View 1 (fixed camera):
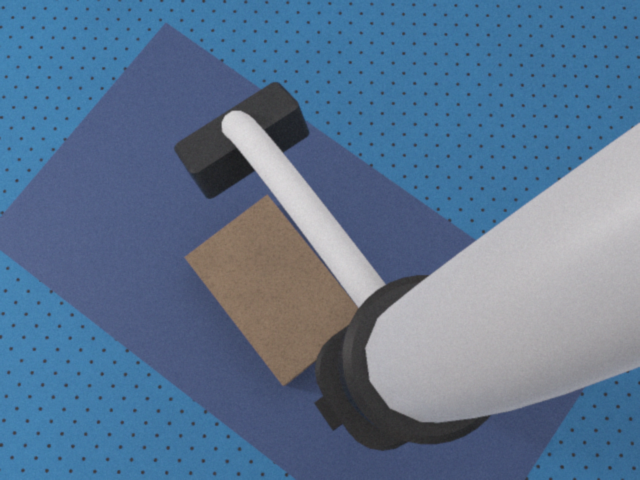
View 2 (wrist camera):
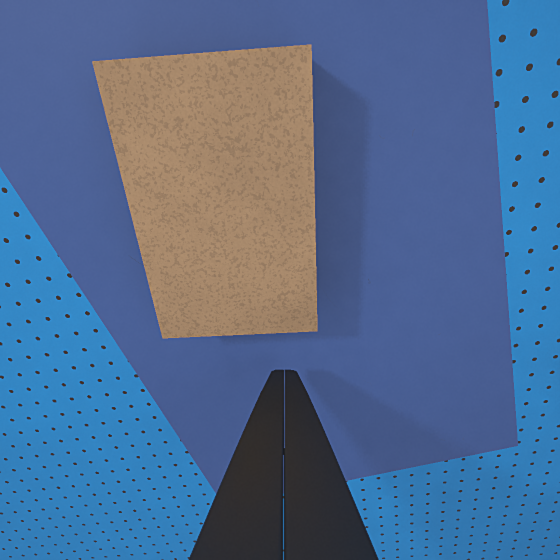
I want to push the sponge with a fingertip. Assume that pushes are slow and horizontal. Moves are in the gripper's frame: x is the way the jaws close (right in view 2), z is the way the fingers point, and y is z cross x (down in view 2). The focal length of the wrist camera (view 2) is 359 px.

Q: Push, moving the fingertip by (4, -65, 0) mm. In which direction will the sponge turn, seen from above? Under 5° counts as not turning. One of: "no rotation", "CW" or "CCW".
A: CCW

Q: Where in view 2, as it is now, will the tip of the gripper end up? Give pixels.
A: (294, 254)

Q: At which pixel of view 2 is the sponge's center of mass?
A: (228, 207)

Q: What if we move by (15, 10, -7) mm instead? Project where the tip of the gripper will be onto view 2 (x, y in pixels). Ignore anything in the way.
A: (314, 399)
